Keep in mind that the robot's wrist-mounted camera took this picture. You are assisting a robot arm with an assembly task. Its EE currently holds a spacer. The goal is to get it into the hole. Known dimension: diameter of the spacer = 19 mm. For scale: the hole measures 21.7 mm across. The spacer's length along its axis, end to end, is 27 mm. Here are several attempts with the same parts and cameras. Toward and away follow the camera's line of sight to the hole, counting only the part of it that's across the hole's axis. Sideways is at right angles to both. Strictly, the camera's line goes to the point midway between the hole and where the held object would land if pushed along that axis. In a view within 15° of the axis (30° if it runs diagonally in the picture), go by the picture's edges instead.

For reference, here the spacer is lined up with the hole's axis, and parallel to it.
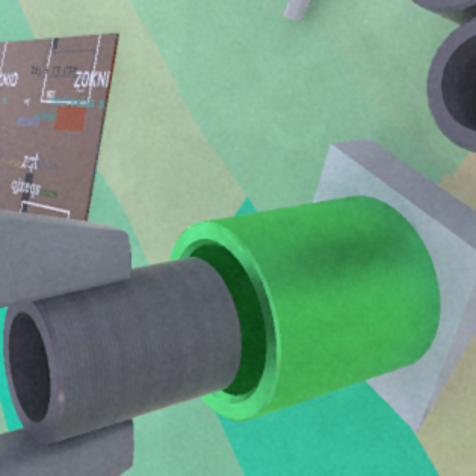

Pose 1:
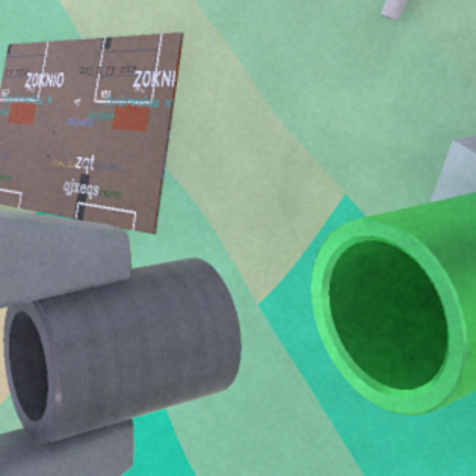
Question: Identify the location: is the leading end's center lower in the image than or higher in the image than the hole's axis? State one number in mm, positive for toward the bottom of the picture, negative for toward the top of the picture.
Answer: -6
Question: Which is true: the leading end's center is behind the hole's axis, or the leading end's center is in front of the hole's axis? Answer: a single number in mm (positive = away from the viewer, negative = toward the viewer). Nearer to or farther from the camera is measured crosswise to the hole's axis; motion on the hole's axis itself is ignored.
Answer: +12
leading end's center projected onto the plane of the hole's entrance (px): (311, 291)

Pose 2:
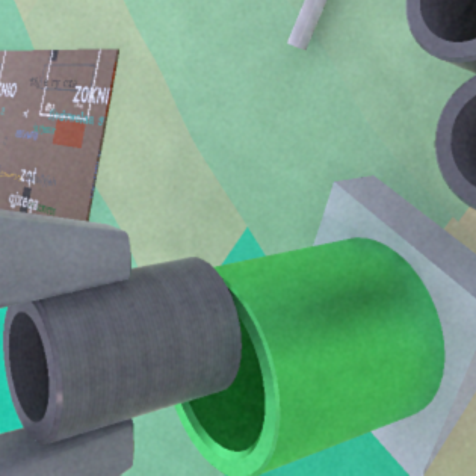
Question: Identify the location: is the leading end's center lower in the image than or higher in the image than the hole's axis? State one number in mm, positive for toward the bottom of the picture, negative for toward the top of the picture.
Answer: -7
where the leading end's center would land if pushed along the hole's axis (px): (203, 322)

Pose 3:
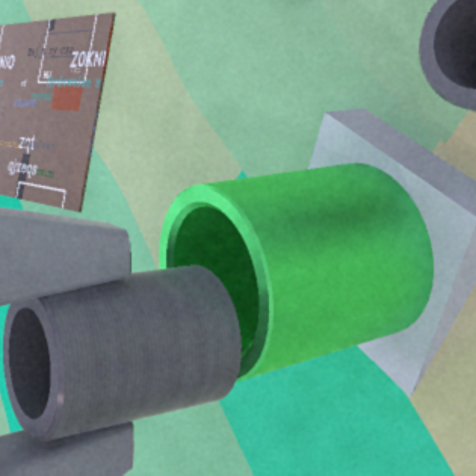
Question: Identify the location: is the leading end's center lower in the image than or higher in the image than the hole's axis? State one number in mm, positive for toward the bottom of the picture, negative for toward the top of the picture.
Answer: +7
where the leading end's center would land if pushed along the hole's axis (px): (211, 329)

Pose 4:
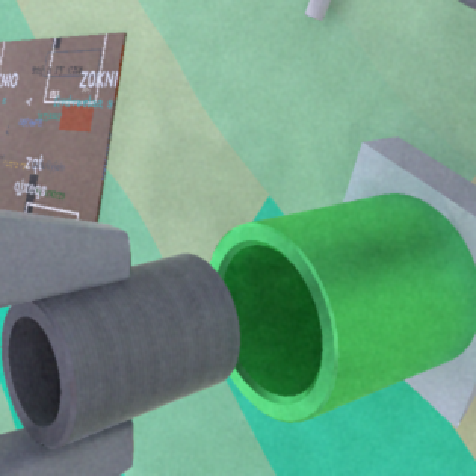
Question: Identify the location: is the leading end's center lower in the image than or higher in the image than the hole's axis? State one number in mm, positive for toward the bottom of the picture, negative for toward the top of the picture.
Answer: -3
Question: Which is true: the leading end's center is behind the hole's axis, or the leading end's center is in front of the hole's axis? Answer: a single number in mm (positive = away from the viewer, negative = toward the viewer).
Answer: +5
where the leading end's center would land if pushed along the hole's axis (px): (237, 306)

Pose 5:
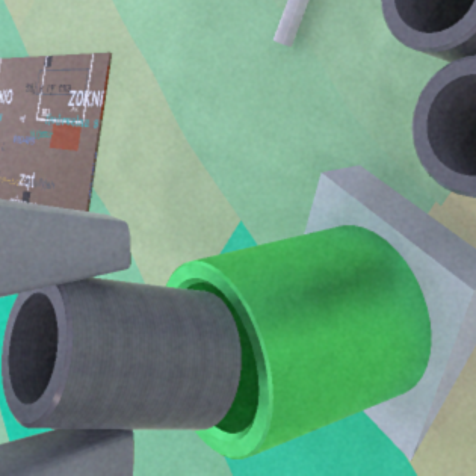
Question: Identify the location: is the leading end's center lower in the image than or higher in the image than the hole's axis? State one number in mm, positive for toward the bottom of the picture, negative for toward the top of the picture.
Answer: 0
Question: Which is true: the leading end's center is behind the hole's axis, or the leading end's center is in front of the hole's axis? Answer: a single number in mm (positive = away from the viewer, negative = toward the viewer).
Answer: -2
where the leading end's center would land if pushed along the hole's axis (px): (215, 353)

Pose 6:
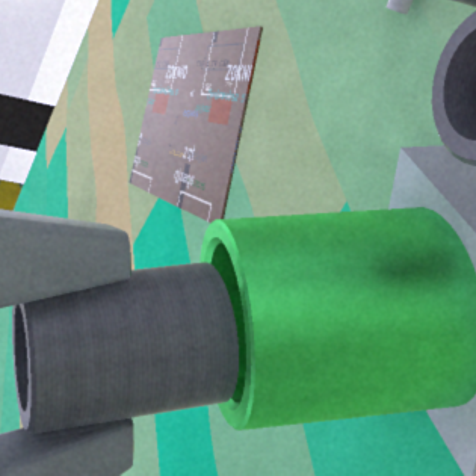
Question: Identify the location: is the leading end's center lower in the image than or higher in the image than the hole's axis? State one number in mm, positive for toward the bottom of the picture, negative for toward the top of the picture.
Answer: +1
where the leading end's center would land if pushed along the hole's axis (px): (222, 329)

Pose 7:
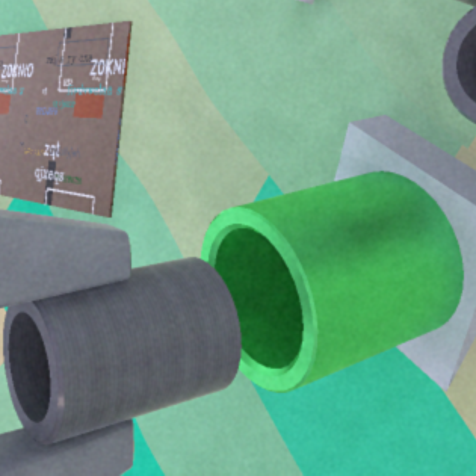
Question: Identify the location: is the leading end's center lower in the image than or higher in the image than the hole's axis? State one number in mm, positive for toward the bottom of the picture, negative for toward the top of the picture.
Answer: +1
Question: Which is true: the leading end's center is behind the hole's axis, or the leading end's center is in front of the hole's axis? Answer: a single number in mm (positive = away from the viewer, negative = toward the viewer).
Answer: -2
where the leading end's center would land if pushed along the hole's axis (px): (260, 302)
